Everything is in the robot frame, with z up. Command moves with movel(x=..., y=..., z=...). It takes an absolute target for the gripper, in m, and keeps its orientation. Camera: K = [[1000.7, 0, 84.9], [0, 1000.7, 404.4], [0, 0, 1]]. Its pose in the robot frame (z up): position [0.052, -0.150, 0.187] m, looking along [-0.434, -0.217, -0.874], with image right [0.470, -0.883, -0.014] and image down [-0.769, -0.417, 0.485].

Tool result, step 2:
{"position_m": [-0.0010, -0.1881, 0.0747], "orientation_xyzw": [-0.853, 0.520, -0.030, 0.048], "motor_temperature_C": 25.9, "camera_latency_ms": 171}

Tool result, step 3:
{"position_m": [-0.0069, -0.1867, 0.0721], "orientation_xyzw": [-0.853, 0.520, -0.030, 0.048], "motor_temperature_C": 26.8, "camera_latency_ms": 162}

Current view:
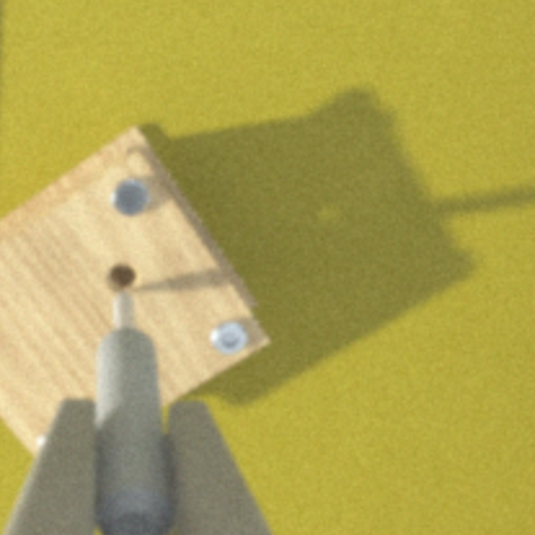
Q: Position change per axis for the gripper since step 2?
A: [-0.0059, 0.0014, -0.0026]
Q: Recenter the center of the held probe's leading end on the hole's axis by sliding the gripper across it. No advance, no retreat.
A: movel(x=-0.0048, y=-0.1855, z=0.0721)
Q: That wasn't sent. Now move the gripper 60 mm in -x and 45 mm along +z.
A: movel(x=-0.0669, y=-0.1867, z=0.1171)
